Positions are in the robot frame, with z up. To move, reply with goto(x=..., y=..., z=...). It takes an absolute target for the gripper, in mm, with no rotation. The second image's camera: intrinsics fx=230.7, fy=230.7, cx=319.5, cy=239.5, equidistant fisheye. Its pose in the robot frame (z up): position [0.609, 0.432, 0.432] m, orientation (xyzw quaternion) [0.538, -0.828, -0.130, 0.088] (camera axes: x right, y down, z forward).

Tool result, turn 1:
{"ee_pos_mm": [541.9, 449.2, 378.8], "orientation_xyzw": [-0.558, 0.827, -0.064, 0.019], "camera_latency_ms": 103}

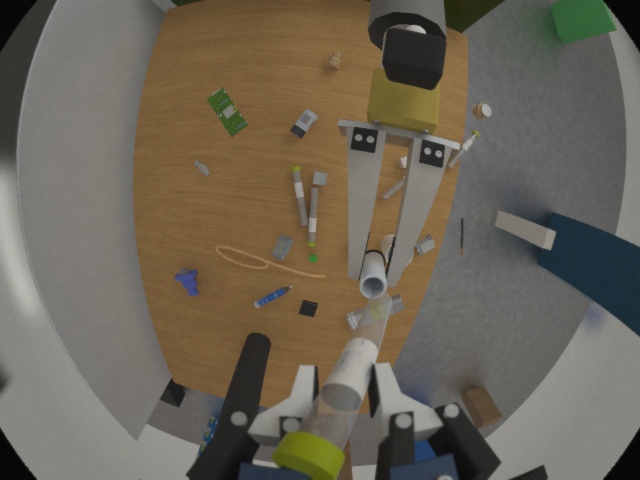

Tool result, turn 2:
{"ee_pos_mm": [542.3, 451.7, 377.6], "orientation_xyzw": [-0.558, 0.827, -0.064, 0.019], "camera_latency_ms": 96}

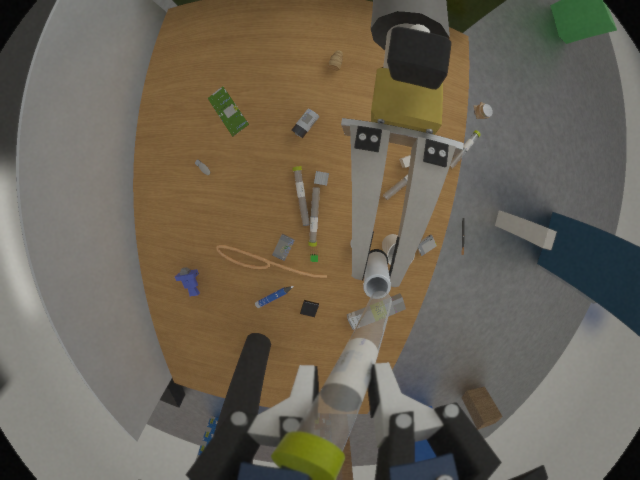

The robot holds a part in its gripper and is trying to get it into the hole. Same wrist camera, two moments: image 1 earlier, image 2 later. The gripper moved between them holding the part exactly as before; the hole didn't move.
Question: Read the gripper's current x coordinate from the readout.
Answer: 542.3 mm
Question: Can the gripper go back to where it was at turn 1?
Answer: goto(x=541.9, y=449.2, z=378.8)
